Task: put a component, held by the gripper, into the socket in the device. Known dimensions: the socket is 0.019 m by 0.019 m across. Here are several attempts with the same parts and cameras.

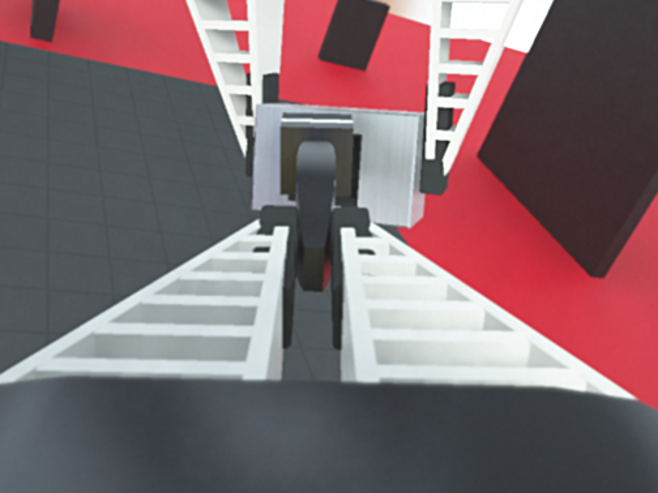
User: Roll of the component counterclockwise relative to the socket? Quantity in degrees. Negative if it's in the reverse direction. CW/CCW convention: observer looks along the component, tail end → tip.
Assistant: 0
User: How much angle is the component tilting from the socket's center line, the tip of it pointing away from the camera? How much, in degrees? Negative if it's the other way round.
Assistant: +13
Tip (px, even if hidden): (316, 144)
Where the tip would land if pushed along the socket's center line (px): (326, 143)
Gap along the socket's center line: 8.9 mm

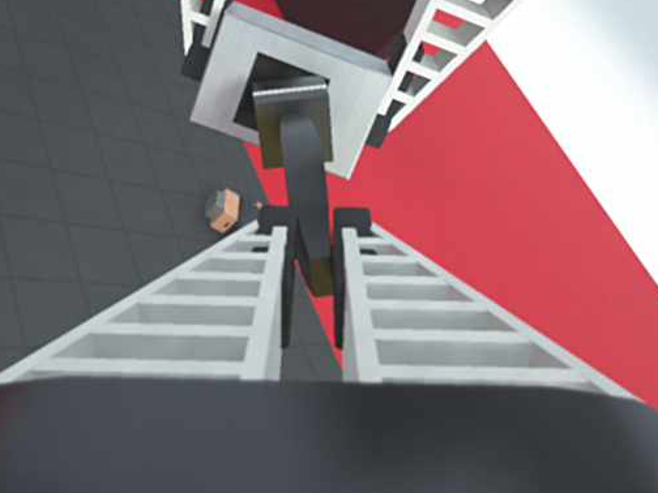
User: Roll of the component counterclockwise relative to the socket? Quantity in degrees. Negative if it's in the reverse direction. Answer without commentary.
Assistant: +26
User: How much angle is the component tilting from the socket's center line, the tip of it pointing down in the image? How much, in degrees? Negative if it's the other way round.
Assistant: -9
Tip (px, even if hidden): (290, 109)
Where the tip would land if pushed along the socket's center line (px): (291, 105)
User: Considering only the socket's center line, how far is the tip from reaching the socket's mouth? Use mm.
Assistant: Unclear when looking along the axis: roughly 2 to 23 mm. A look from the side would help.

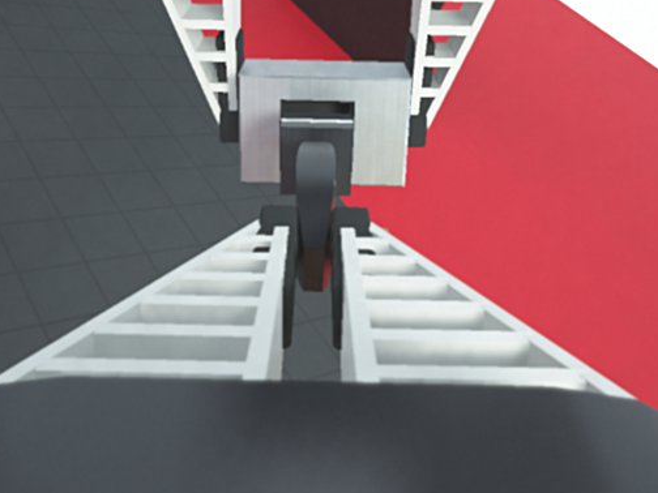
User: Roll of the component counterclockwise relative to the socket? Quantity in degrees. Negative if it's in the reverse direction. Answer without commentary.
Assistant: 0
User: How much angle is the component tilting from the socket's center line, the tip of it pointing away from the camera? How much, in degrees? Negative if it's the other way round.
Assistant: 0
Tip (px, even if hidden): (316, 144)
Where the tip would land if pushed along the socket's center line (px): (316, 136)
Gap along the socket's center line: 8.0 mm

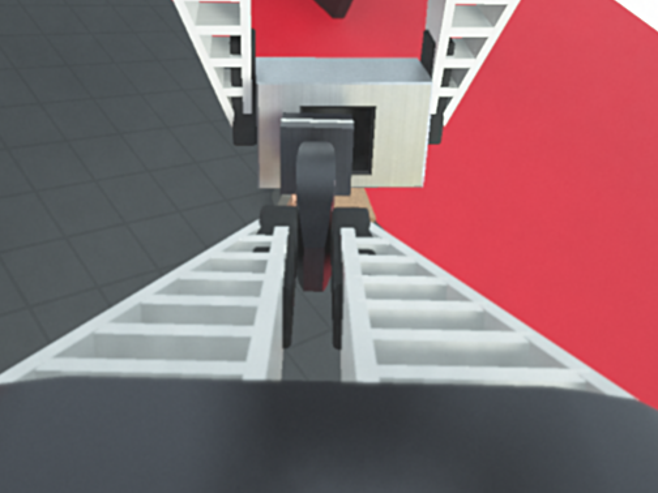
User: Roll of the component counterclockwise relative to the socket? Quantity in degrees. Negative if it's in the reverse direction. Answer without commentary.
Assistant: 0
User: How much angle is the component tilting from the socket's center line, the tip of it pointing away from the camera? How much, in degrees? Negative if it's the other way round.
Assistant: +7
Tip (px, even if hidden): (316, 144)
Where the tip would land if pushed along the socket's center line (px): (315, 140)
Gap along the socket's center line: 3.2 mm

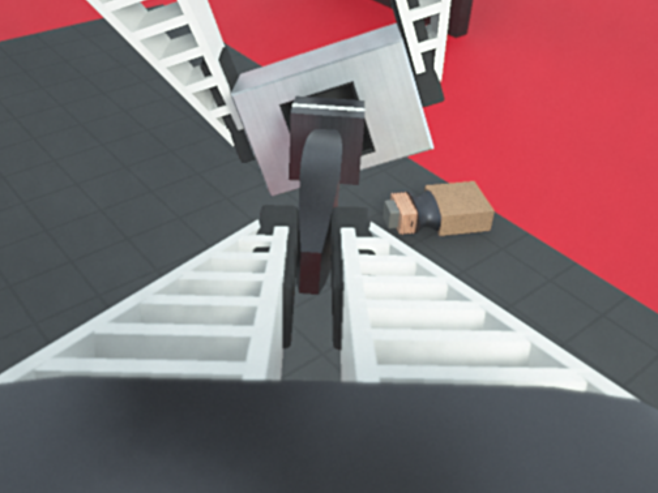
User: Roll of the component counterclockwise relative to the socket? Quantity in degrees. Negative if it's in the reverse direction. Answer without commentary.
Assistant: -22
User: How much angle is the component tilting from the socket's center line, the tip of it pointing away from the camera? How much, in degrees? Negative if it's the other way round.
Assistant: -2
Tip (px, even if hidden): (328, 129)
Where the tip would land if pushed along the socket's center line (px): (328, 128)
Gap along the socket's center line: 1.2 mm

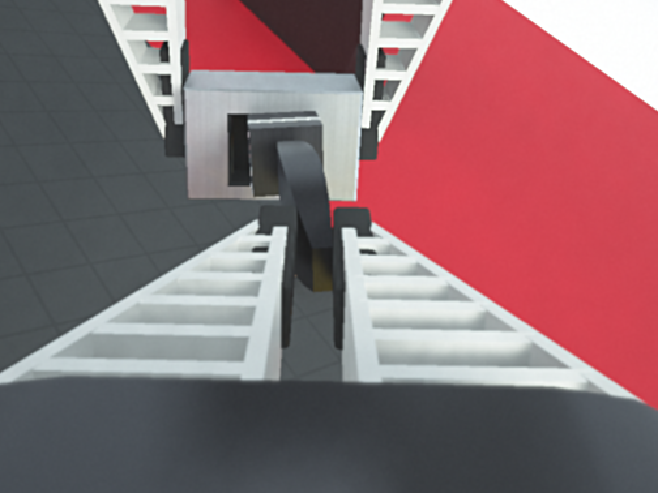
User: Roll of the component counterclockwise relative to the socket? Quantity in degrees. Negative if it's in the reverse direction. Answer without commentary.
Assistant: +3
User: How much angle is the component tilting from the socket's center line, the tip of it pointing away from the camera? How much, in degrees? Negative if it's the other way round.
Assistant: 0
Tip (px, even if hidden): (282, 144)
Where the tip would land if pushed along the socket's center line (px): (282, 142)
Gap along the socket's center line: 1.6 mm

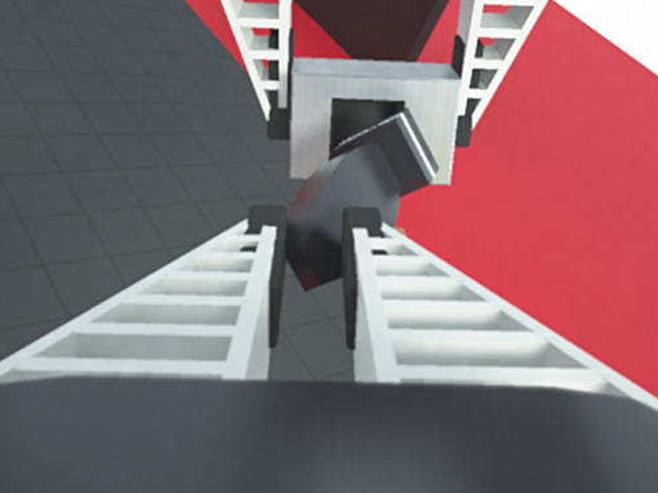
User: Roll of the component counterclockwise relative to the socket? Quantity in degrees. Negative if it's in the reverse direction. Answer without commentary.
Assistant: +33
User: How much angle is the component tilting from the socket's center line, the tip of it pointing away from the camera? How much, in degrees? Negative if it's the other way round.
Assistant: +5
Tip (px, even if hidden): (394, 150)
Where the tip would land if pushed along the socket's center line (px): (389, 134)
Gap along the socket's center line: 15.1 mm

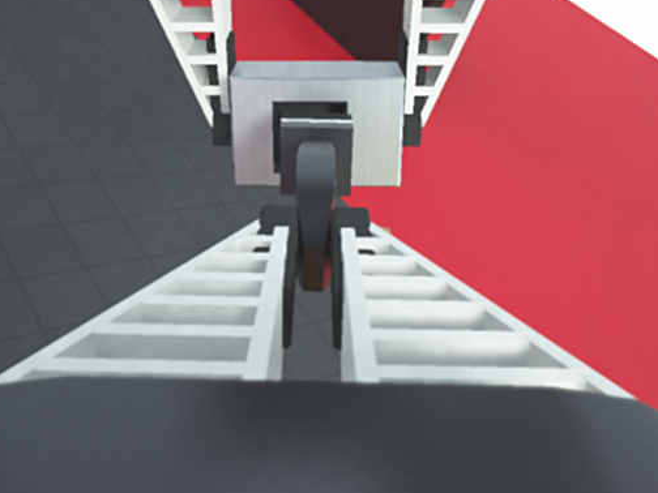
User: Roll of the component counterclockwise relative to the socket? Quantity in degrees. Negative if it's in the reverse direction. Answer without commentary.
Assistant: -1
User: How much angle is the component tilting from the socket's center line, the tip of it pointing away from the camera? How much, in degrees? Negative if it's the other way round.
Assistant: 0
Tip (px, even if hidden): (316, 144)
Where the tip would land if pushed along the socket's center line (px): (316, 138)
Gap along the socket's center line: 5.9 mm
